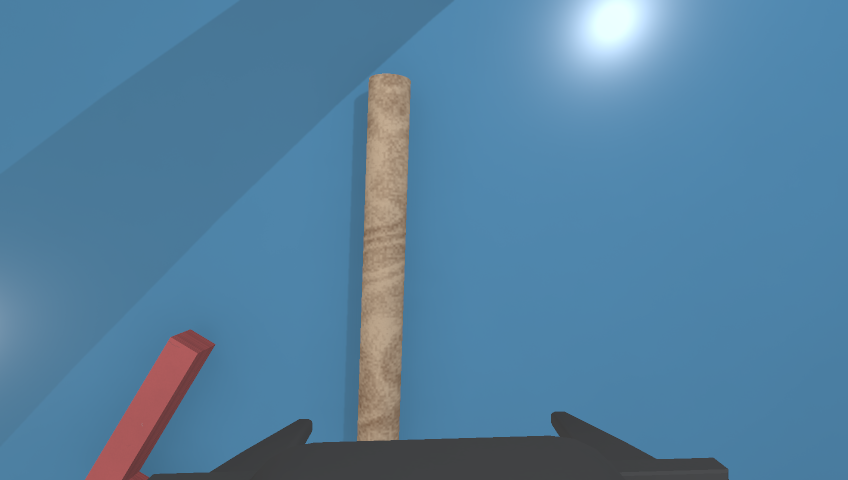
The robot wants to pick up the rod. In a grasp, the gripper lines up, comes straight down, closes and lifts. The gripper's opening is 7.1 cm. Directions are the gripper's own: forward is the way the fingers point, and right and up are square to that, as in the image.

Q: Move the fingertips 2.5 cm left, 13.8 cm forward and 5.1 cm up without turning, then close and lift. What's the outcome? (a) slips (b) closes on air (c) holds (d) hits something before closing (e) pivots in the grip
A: c
